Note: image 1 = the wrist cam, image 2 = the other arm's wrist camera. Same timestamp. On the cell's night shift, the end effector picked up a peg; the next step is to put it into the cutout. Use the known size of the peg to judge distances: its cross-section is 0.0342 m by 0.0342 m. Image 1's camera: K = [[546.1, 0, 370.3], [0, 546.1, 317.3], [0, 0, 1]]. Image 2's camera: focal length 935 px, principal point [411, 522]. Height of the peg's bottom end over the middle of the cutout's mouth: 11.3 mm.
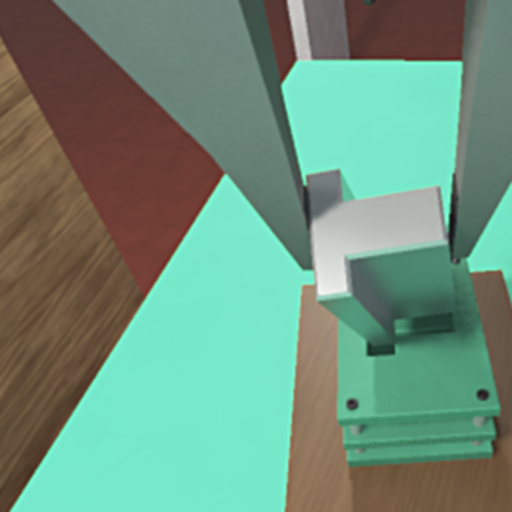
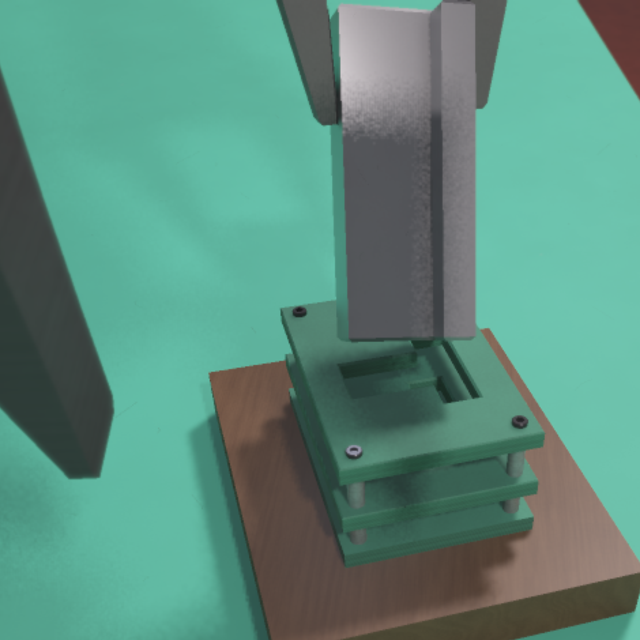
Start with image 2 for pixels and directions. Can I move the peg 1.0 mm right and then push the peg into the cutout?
No. Swing the peg's tail end 31° toward the camera, pivoting on its bottom. Then make that move, and push it straight in.
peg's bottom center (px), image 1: [411, 299]
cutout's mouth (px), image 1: [409, 318]
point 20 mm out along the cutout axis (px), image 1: [408, 284]
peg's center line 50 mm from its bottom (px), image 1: [394, 264]
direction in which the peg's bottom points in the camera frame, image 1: [0.18, 0.18, 0.97]
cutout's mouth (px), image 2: [403, 371]
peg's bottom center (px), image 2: [400, 340]
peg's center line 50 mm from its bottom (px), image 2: [397, 158]
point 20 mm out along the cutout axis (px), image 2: [403, 313]
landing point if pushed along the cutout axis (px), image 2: [400, 372]
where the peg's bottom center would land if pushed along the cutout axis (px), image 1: [411, 317]
